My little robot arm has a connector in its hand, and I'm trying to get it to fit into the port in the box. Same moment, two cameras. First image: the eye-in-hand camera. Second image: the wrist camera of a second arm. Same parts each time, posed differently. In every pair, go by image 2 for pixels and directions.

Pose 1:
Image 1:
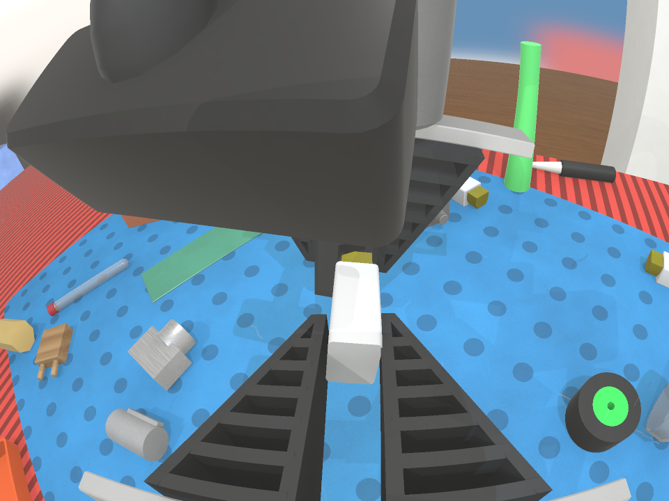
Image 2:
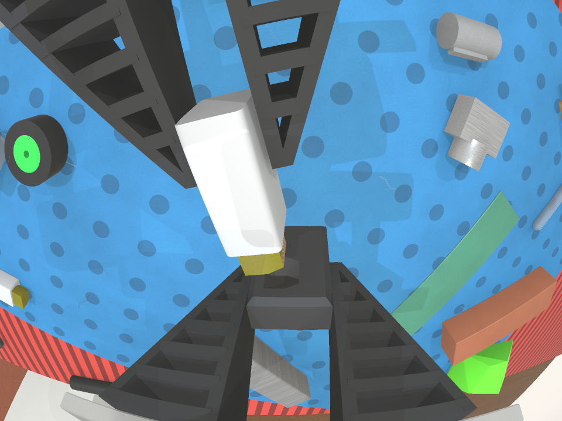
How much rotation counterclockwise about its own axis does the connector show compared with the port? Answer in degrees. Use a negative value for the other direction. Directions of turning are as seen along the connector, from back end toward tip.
-1.2
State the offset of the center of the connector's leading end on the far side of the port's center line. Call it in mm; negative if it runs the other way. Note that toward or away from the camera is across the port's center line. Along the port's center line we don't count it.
-4
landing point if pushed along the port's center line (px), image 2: [270, 282]
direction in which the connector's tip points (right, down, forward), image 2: [0.20, 0.80, 0.57]
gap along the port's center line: 12 mm

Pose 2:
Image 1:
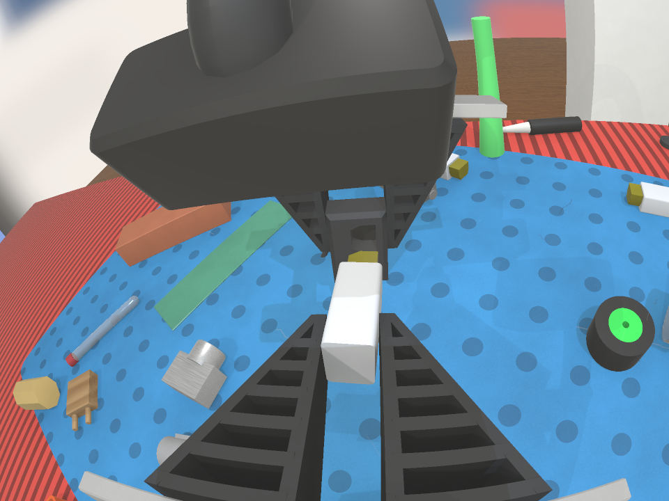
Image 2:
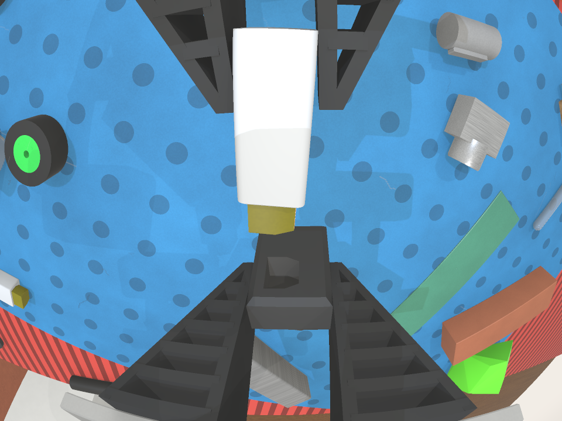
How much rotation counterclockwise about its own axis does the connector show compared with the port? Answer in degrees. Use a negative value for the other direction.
-1.7
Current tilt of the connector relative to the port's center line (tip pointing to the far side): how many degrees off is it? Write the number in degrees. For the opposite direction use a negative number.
0.6
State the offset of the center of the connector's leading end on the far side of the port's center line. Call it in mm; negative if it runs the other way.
-6
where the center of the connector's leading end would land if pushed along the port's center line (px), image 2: [280, 284]
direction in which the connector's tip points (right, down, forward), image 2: [-0.04, 0.81, 0.58]
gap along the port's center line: 27 mm

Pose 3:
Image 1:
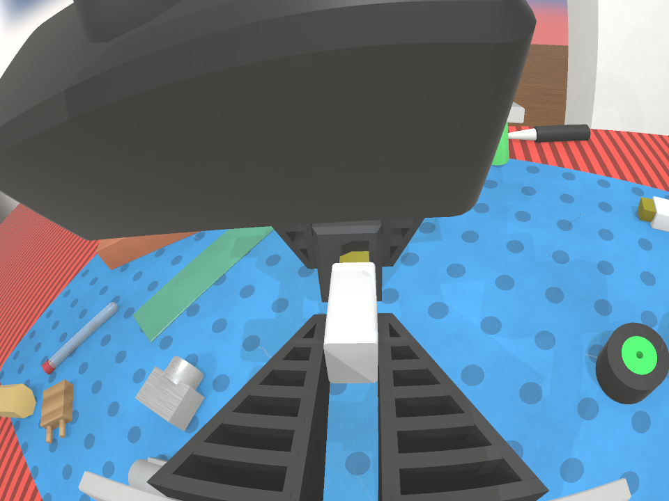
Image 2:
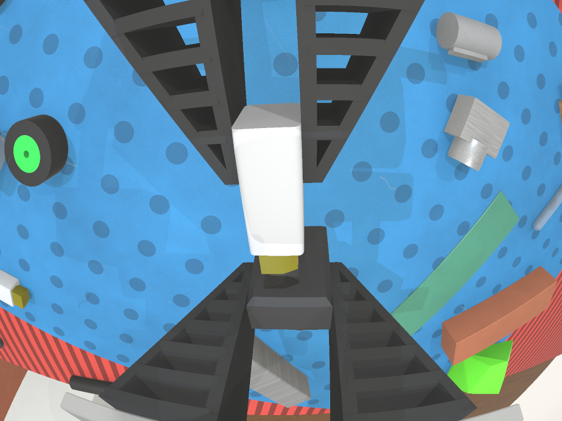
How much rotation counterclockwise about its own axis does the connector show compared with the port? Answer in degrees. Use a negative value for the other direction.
0.0
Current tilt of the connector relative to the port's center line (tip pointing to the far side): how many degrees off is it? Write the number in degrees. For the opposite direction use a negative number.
0.0
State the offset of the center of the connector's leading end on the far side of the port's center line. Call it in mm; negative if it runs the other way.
0
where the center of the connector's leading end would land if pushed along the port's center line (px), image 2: [282, 272]
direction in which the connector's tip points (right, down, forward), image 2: [0.06, 0.81, 0.58]
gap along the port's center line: 7 mm

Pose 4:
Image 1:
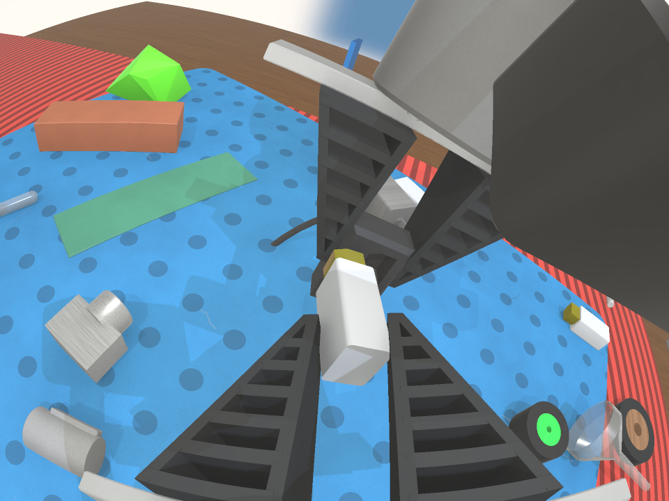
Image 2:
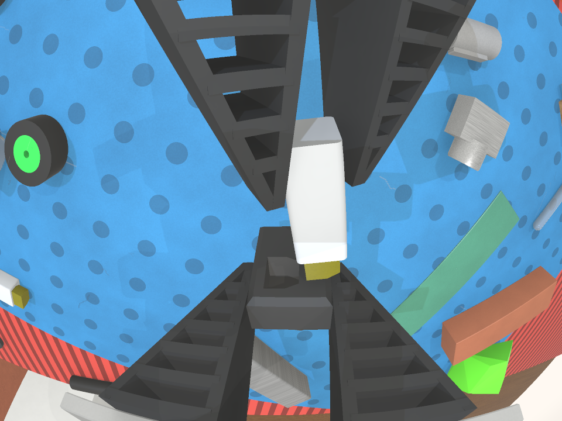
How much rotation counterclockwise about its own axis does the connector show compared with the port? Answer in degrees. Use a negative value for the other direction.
1.2
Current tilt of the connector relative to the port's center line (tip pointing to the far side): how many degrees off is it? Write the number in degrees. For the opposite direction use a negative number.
-0.1
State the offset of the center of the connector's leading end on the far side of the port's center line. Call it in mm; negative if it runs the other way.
2
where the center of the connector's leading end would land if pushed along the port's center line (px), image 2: [322, 266]
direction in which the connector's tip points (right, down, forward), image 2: [0.15, 0.81, 0.57]
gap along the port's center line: 2 mm

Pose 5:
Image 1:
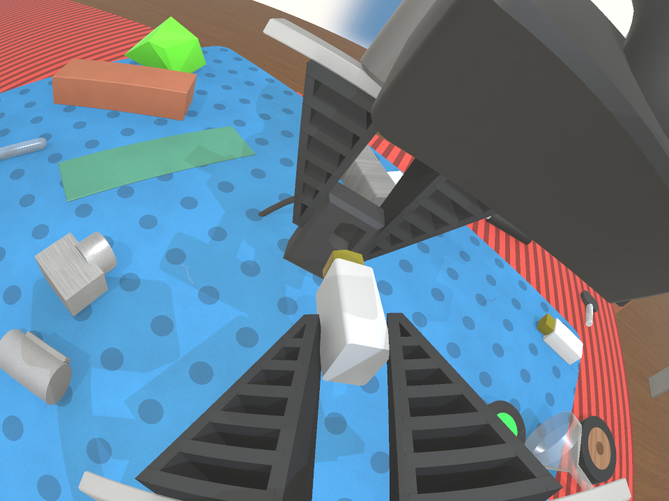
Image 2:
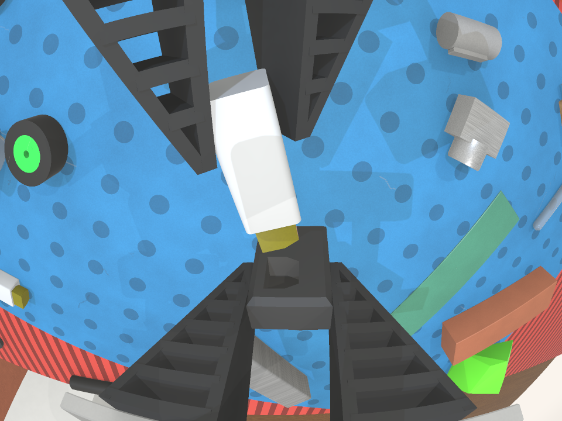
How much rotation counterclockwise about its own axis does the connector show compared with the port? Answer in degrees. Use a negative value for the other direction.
8.3
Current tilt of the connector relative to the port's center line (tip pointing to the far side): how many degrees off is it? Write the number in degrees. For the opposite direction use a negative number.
3.1
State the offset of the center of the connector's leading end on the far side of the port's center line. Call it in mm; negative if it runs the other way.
2
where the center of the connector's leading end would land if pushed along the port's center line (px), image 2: [282, 268]
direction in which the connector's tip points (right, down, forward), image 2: [0.21, 0.76, 0.62]
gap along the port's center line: 16 mm
